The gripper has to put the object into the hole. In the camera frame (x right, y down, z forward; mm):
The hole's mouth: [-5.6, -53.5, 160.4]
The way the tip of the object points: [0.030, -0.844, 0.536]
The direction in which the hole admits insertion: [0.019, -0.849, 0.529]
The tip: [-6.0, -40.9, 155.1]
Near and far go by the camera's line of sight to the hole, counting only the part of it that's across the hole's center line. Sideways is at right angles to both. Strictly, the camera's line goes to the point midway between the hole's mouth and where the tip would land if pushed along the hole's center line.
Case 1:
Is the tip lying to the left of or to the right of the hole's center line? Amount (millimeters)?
0 mm
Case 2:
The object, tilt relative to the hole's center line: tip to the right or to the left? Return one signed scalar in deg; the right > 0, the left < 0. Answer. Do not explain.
1
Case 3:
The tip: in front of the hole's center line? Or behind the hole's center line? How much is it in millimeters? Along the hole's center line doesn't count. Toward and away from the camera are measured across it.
Behind, 2 mm
